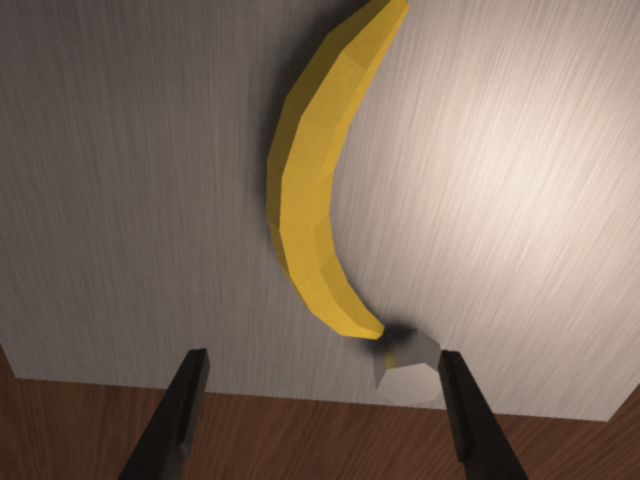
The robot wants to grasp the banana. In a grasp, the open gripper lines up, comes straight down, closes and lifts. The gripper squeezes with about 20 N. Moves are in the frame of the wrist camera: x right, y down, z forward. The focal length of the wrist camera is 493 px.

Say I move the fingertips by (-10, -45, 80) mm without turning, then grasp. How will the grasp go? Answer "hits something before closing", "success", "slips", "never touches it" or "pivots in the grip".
success

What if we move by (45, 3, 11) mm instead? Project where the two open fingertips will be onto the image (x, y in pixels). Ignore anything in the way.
(369, 358) and (582, 359)
